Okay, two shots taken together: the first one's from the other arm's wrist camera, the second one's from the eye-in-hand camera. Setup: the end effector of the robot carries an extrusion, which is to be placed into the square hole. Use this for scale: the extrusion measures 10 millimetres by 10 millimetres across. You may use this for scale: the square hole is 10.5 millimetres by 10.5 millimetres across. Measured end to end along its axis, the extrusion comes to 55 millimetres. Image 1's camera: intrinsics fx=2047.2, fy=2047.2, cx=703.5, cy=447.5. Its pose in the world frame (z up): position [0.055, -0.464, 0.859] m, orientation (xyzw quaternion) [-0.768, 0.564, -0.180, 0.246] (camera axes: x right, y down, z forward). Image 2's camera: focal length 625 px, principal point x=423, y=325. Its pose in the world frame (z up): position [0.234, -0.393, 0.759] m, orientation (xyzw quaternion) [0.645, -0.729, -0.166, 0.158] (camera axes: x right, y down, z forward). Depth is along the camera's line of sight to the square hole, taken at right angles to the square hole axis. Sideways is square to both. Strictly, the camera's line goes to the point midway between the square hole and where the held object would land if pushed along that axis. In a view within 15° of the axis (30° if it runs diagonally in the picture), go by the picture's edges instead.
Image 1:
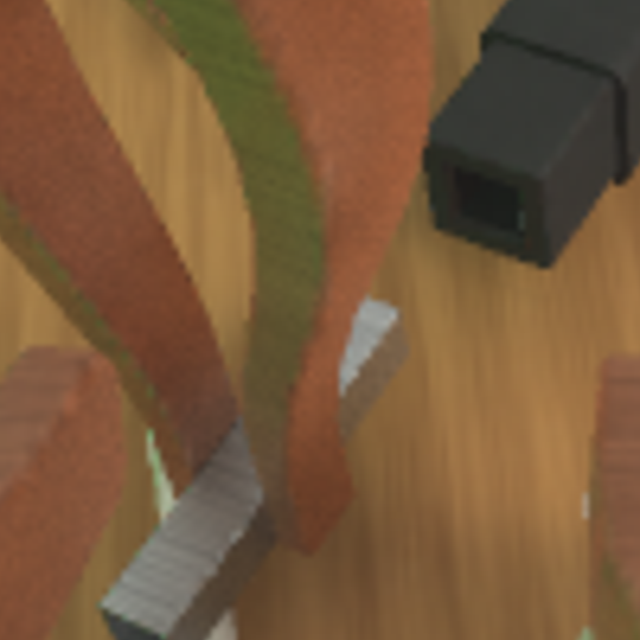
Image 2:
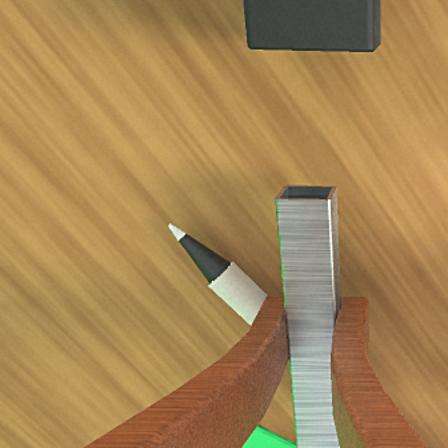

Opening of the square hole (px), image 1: x=485, y=205
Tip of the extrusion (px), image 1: x=373, y=321
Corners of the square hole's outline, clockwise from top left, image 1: x=448, y=168, x=515, y=192, x=520, y=242, x=456, y=218
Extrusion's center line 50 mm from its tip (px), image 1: x=162, y=610
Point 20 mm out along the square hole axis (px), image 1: x=412, y=305
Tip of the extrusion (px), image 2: x=306, y=192
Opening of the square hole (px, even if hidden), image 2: x=319, y=47
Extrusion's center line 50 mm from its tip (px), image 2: x=320, y=417
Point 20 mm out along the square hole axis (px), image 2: x=325, y=169
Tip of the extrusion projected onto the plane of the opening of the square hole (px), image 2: x=297, y=47
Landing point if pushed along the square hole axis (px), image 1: x=462, y=199

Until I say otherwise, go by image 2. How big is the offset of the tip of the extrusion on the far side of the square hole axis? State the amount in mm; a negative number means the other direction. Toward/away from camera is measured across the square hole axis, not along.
0.9

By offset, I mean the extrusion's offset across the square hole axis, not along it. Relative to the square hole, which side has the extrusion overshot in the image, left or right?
Left

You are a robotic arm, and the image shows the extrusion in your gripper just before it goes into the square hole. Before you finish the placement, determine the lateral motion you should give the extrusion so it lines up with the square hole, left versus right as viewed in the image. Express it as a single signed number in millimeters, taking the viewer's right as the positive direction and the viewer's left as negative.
+3.5 mm

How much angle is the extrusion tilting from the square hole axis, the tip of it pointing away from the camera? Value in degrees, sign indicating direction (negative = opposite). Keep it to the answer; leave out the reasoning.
0

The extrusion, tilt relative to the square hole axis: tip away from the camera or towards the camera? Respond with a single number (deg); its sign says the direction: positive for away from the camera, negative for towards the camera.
0

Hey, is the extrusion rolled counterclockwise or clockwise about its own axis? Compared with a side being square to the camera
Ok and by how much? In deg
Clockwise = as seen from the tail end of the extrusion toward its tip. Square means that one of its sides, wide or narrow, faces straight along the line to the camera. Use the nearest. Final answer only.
Counterclockwise, 10°

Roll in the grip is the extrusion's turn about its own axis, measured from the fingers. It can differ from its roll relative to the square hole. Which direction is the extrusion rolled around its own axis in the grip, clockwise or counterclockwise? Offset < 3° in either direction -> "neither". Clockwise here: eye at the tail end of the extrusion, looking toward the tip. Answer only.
neither
